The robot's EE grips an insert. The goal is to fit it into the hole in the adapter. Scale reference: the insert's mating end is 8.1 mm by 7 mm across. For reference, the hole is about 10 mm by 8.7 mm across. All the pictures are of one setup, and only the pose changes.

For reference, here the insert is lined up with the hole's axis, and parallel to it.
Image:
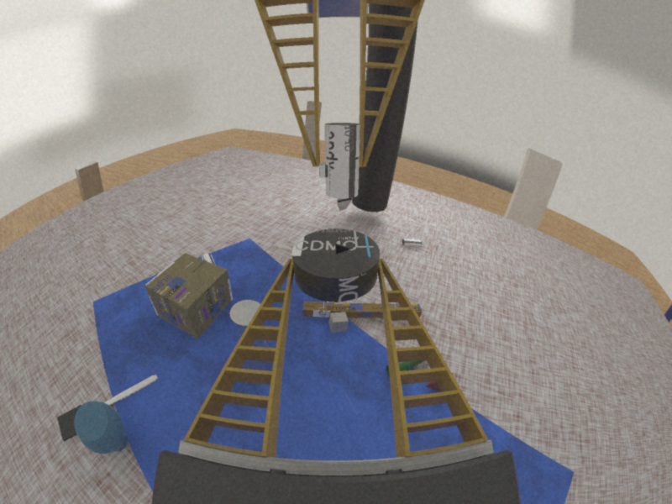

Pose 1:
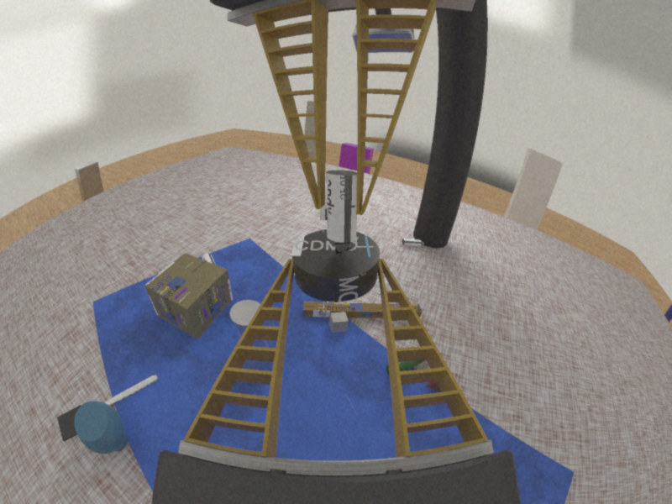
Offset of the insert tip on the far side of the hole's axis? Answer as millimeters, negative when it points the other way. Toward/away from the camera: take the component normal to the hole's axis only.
-2.7
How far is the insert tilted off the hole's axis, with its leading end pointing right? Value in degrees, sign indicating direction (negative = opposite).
0.0
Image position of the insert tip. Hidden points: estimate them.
(341, 250)
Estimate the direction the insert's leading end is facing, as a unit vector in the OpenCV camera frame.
[0.00, 0.87, 0.50]
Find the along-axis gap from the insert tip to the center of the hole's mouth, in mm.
0.3 mm

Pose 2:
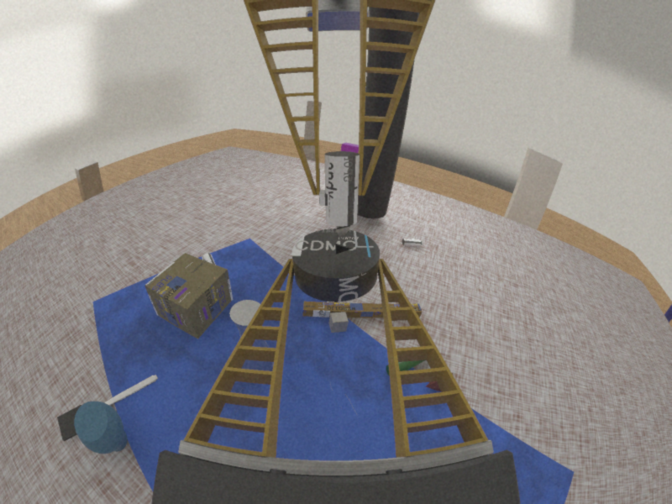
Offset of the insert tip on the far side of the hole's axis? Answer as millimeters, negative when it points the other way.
-2.2
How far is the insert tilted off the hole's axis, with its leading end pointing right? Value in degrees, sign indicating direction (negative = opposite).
0.0
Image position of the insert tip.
(341, 234)
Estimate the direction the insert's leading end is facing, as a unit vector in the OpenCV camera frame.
[0.00, 0.83, 0.56]
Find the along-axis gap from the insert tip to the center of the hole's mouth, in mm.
10.0 mm

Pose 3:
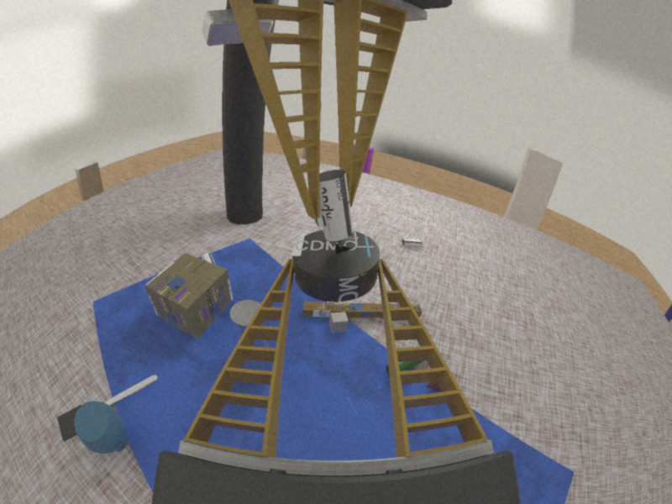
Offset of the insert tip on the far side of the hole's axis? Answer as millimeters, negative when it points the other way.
+2.4
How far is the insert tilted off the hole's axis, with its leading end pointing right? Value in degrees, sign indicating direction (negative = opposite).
+7.8
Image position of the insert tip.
(341, 245)
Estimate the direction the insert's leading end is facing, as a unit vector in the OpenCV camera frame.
[0.14, 0.75, 0.65]
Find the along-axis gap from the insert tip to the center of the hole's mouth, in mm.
0.4 mm
